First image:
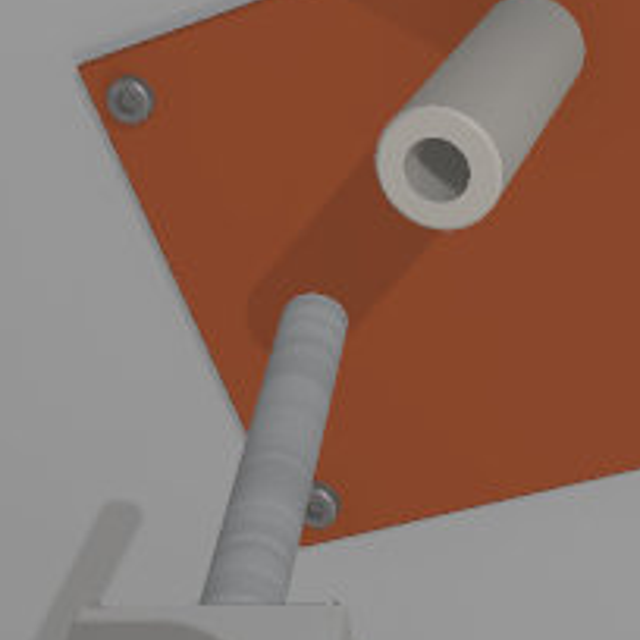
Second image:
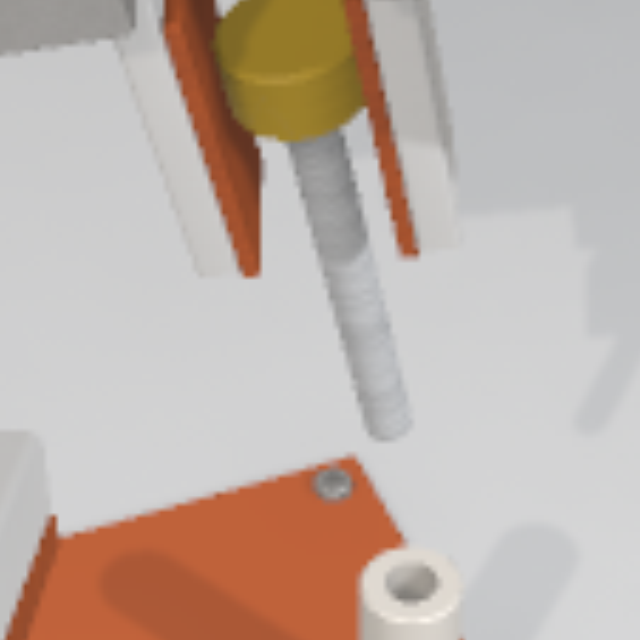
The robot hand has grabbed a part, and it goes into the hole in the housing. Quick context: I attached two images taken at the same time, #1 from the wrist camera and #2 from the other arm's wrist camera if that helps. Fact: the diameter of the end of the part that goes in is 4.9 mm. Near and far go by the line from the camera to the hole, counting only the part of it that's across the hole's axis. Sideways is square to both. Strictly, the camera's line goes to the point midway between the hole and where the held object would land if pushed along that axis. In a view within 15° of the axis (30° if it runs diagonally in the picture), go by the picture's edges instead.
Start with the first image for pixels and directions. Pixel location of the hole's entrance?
(436, 170)
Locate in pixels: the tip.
(314, 321)
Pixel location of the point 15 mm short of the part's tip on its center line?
(277, 468)
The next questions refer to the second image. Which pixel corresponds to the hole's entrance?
(411, 582)
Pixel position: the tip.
(388, 422)
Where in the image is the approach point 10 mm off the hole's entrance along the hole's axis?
(413, 520)
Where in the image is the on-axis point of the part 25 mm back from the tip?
(349, 270)
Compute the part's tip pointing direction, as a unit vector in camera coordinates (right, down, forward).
[0.16, 0.59, 0.79]
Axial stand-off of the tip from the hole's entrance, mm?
22.0 mm
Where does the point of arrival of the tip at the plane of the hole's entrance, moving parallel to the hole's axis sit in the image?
(386, 565)
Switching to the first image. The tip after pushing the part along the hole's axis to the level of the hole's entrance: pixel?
(410, 196)
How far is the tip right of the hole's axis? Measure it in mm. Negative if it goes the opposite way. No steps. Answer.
-0.4
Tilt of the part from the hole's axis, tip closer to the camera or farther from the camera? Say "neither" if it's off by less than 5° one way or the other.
neither
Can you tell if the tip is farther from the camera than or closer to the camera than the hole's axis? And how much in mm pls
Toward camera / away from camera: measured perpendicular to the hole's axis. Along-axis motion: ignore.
3.7 mm farther
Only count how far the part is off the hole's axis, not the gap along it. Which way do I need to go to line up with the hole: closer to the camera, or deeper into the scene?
Closer to the camera.
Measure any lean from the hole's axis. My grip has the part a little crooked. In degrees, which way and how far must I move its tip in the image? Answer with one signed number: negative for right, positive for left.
-15°
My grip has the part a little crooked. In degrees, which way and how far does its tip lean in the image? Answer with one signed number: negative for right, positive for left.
15°
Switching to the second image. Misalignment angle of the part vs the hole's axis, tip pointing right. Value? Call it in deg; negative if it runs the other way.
9
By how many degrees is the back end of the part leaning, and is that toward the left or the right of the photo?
9°, toward the left.
